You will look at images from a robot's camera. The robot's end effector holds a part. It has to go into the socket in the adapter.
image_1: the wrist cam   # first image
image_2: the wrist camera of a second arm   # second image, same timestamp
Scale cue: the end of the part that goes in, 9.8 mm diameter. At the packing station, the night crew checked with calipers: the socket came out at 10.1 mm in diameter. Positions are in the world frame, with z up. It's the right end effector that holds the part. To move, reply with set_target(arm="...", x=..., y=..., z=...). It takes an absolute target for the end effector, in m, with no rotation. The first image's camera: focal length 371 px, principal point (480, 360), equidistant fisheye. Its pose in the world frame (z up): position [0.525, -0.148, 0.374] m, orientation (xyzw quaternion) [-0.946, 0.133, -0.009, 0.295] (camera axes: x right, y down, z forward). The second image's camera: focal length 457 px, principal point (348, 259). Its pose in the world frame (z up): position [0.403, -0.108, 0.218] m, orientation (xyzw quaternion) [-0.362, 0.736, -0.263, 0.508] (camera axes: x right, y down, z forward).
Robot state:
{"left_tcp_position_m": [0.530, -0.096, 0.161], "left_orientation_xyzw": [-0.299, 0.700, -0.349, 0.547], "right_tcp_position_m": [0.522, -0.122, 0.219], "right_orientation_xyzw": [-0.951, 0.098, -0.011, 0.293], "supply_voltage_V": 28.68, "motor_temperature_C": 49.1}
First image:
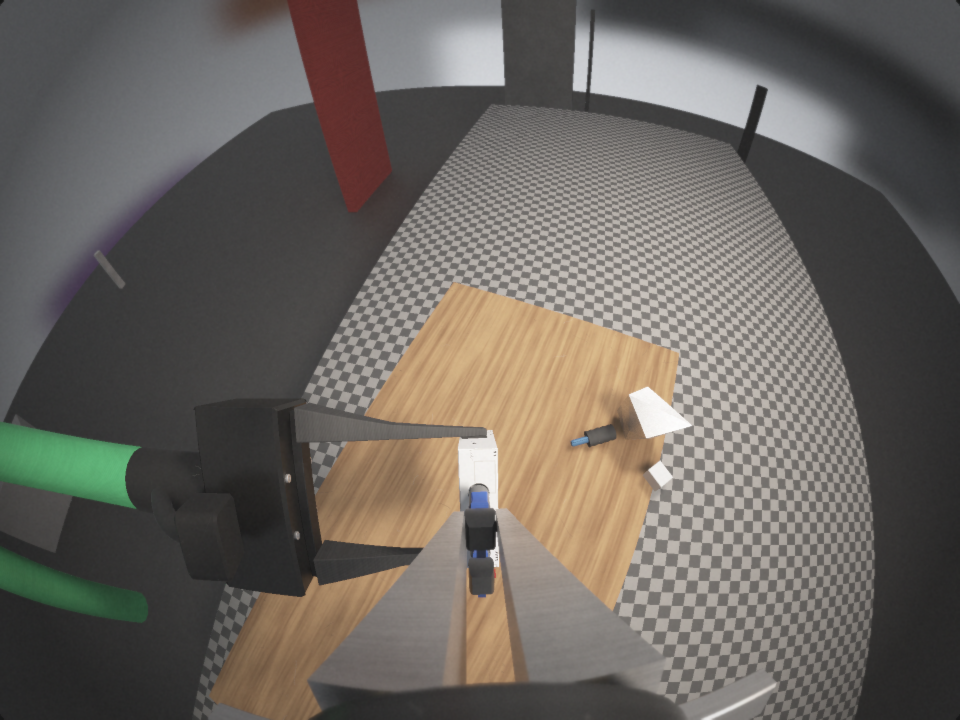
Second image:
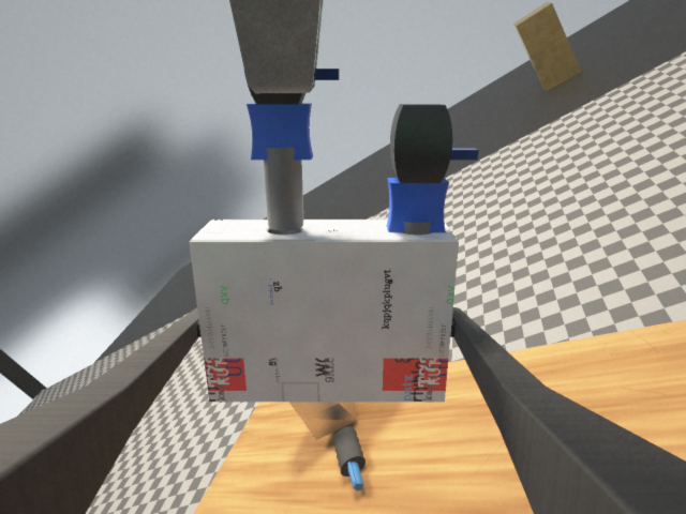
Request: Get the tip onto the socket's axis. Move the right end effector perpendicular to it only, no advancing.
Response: set_target(arm="right", x=0.522, y=-0.122, z=0.219)
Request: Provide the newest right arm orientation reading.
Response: [-0.951, 0.098, -0.011, 0.293]
